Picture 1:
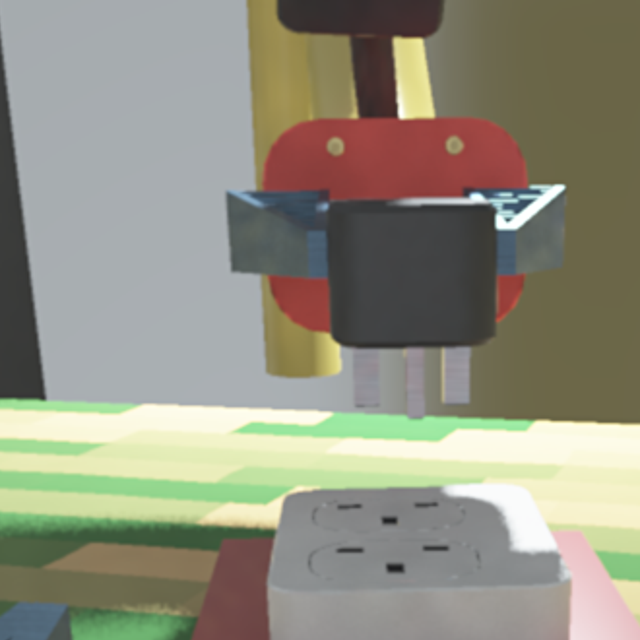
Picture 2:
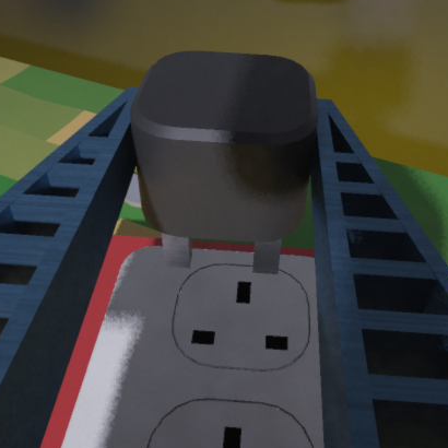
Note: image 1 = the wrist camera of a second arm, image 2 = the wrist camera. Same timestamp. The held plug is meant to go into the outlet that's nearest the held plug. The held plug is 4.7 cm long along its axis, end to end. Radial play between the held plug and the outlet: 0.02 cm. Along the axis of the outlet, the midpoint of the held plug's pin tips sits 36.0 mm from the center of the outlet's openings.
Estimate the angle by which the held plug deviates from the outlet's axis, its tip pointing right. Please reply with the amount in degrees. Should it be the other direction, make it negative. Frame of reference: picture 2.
0
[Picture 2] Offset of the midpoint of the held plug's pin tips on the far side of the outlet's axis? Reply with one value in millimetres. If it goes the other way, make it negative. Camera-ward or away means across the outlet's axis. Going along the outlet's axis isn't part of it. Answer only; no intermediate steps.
-1.5
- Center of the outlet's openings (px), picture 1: (394, 559)
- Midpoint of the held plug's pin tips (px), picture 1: (413, 411)
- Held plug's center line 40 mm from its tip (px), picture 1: (410, 233)
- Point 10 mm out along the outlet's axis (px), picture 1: (393, 520)
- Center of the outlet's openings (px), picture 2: (242, 312)
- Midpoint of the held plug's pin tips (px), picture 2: (225, 237)
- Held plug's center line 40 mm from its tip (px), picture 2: (227, 113)
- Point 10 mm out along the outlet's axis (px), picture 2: (243, 292)
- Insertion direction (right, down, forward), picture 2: [-0.04, 0.80, 0.59]
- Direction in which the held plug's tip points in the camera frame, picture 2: [-0.04, 0.80, 0.59]
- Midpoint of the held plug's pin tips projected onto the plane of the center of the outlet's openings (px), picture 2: (224, 316)
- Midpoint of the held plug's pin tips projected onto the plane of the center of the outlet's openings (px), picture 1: (415, 557)
